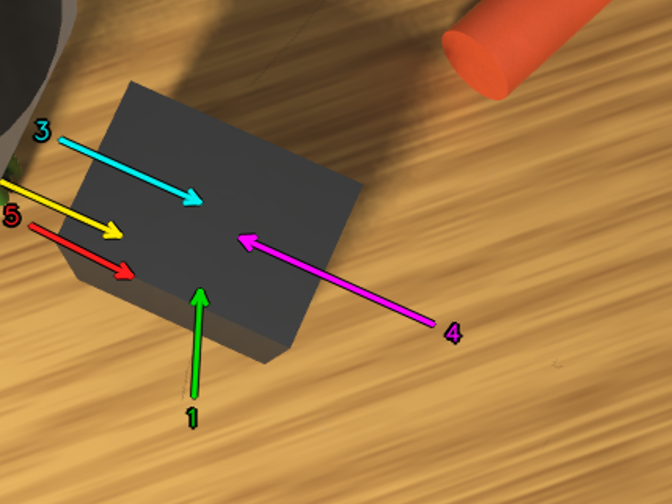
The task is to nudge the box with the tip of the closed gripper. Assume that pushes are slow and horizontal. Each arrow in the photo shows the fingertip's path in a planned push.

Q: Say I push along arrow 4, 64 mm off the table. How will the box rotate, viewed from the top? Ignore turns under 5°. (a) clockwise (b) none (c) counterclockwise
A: b
